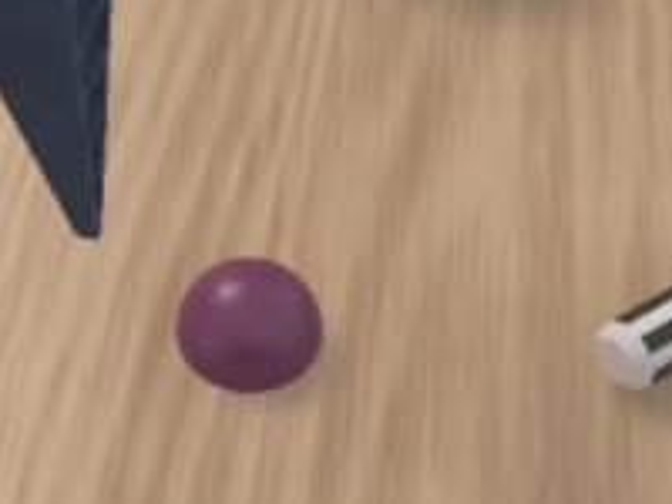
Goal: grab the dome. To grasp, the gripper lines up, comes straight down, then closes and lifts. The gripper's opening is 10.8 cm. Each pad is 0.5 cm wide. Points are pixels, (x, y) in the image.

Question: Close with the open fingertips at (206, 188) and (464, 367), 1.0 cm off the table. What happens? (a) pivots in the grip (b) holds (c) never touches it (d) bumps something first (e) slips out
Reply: c
